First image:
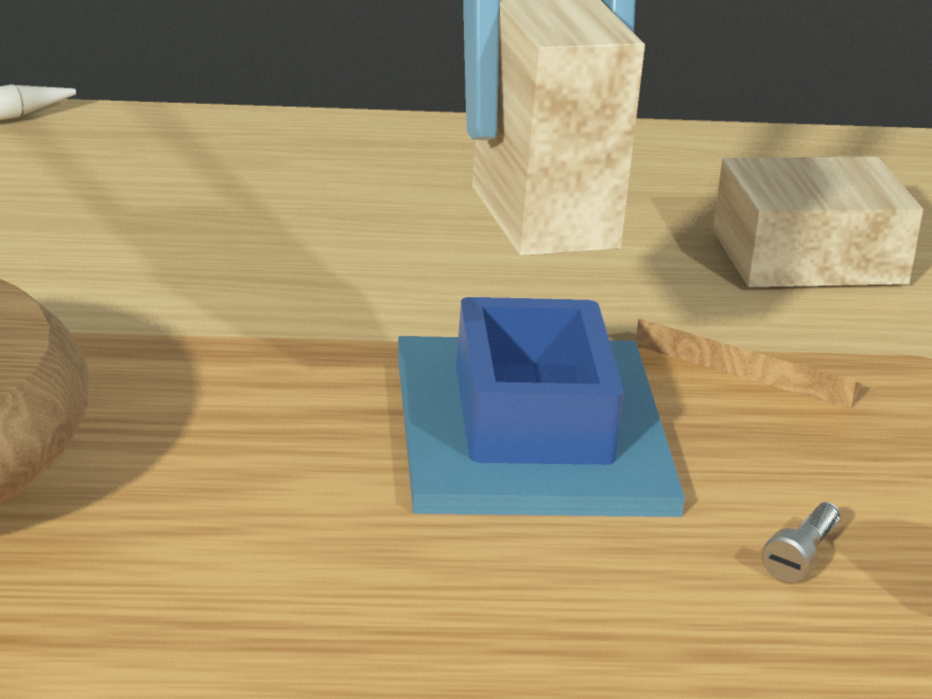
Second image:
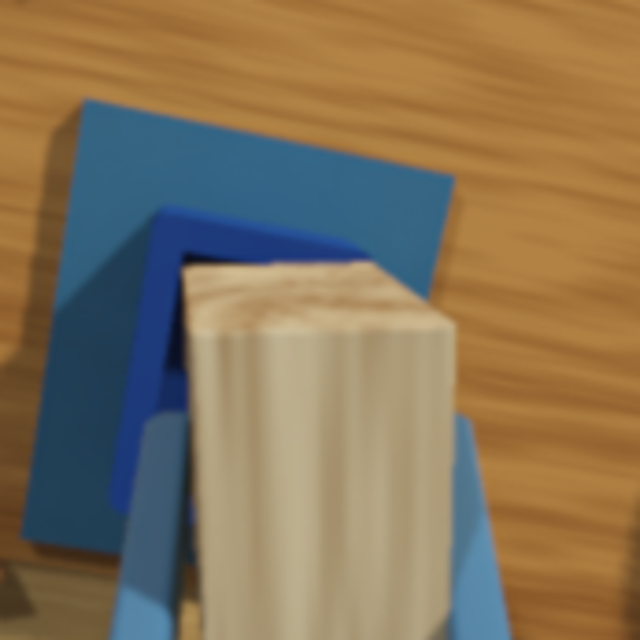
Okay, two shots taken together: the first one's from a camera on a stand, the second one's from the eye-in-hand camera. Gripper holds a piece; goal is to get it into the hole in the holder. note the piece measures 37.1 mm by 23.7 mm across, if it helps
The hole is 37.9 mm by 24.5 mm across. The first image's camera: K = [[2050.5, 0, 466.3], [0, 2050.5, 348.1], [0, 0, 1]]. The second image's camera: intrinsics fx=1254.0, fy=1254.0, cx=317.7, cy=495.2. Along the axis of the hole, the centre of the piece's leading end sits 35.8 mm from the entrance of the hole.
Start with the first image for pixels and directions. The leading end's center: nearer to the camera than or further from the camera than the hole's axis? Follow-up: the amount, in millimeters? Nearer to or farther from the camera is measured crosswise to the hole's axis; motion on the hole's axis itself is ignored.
5.3 mm nearer
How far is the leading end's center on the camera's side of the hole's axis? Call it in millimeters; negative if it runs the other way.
+5.3
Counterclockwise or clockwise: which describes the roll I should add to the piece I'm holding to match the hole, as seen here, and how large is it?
Clockwise, 12.1°.
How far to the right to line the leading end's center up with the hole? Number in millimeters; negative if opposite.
+1.6
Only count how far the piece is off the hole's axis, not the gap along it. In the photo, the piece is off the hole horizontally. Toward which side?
The left side
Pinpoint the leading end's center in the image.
[544, 217]
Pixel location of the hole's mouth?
[539, 344]
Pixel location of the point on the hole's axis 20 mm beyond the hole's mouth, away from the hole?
[546, 269]
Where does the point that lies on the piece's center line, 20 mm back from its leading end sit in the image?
[552, 136]
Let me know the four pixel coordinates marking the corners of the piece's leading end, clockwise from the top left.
[472, 187], [567, 181], [620, 249], [520, 256]
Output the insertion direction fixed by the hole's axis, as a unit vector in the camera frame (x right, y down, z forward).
[-0.07, 0.88, 0.48]
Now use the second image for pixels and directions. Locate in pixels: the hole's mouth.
[239, 384]
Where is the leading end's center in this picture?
[280, 408]
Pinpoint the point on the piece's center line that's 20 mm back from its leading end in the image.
[296, 447]
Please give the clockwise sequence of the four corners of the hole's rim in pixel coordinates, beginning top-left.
[183, 250], [339, 280], [292, 509], [143, 485]
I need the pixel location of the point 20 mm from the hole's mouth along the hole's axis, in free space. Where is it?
[248, 414]
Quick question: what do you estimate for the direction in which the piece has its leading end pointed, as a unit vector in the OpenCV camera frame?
[-0.12, -0.29, 0.95]
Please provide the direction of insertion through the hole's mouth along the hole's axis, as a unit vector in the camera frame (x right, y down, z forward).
[-0.12, -0.29, 0.95]
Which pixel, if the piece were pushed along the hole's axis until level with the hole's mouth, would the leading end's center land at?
[260, 356]
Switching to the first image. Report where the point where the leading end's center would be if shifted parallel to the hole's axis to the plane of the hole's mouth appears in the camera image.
[531, 353]
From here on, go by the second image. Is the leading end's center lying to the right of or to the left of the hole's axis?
Right
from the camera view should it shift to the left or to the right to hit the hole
to the left
